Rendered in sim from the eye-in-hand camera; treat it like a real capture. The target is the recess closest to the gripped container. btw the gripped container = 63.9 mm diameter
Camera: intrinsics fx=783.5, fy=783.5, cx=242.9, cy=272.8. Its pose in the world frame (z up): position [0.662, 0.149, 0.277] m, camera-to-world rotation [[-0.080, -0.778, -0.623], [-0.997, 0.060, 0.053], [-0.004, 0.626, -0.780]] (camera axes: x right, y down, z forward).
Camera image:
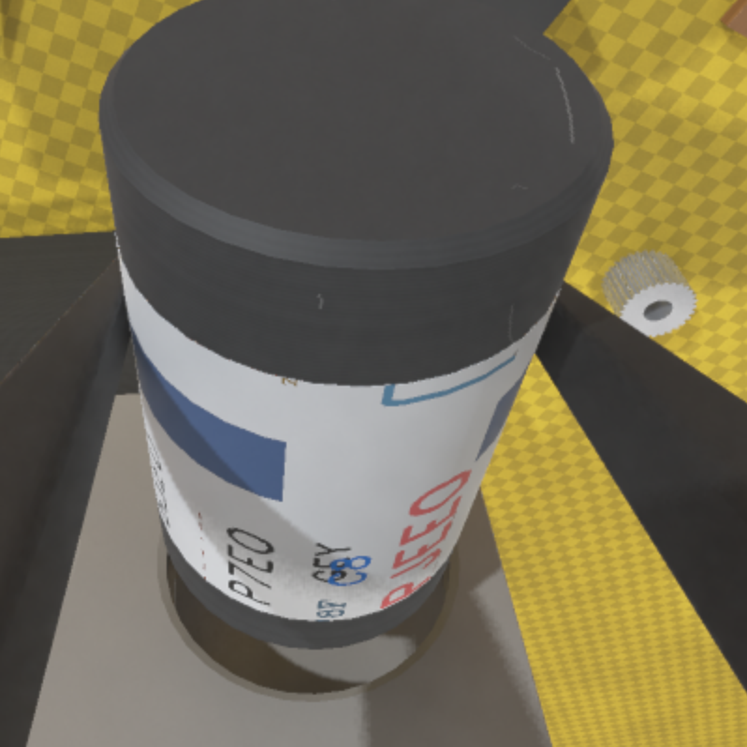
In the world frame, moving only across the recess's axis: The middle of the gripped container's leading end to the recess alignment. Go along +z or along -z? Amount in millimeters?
0.0 mm

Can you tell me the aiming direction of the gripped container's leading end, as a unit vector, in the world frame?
[-0.99, 0.08, -0.11]

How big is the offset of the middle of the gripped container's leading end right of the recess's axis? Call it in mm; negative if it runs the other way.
0.5

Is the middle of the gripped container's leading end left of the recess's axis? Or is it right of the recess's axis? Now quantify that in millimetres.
0.5 mm right

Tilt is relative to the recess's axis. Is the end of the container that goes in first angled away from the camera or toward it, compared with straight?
away

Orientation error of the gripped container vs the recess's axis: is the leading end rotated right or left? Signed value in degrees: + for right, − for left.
-4.7

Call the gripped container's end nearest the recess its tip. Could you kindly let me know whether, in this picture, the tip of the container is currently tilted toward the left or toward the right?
The tip is tilted toward the left.

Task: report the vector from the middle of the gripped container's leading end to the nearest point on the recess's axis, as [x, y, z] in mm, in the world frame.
[0.0, 0.5, 0.0]

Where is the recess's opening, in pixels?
(305, 544)

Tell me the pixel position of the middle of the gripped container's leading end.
(305, 501)

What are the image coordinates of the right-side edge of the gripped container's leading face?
(441, 502)

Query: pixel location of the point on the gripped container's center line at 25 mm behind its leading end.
(312, 437)

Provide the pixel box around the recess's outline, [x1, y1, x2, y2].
[165, 434, 449, 690]

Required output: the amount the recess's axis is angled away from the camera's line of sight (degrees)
32.1

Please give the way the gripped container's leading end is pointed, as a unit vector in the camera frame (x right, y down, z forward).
[0.00, 0.71, 0.70]

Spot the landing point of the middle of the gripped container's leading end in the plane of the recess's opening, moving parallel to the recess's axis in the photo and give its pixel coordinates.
(307, 544)

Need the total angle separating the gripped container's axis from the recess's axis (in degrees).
7.6
